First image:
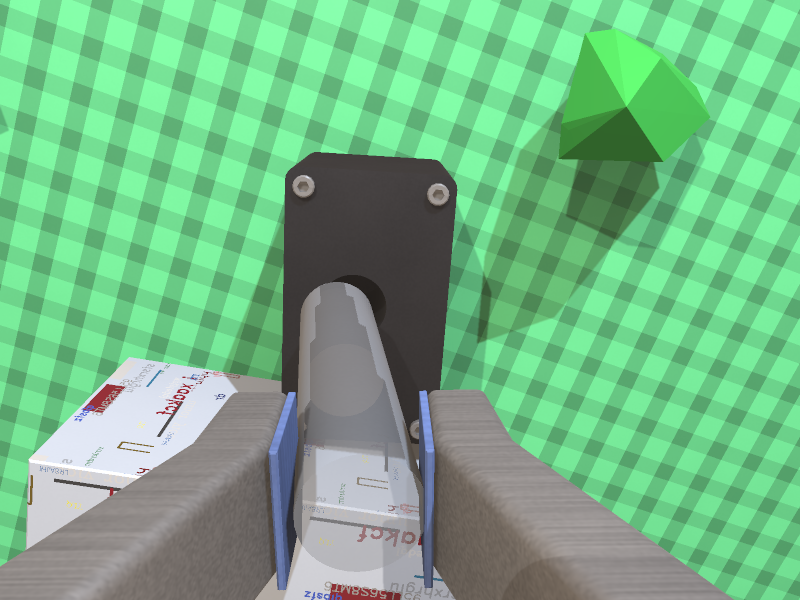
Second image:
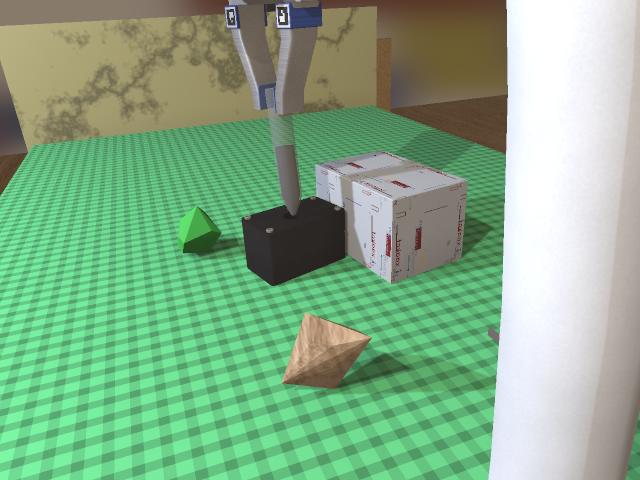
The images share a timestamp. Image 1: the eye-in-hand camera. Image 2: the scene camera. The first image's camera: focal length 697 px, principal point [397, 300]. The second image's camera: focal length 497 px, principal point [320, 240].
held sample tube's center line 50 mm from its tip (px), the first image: [342, 359]
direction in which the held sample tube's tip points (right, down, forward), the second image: [0.11, 0.93, 0.35]
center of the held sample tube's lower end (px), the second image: [293, 214]
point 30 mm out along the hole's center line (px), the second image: [291, 184]
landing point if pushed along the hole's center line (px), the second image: [294, 218]
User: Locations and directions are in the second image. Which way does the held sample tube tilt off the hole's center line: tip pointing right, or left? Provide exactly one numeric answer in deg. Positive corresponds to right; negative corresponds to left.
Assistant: +4
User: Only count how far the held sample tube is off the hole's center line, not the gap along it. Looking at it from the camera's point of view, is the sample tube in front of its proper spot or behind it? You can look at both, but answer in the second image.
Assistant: front
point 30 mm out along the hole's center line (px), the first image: [347, 340]
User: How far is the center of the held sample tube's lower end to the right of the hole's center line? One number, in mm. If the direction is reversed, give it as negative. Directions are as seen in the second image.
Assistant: +0.1
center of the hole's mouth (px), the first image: [353, 307]
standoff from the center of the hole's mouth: 3.5 mm
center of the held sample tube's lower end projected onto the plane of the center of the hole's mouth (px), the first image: [335, 295]
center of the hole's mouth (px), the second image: [293, 215]
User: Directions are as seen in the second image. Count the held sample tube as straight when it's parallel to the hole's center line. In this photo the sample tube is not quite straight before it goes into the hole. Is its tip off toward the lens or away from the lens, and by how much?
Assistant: Toward the lens, 5°
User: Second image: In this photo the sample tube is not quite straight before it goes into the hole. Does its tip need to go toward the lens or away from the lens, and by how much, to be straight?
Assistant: Away from the lens, 5°
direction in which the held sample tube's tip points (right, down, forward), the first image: [-0.12, -0.29, 0.95]
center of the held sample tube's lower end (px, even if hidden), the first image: [334, 298]
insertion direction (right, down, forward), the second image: [0.04, 0.90, 0.43]
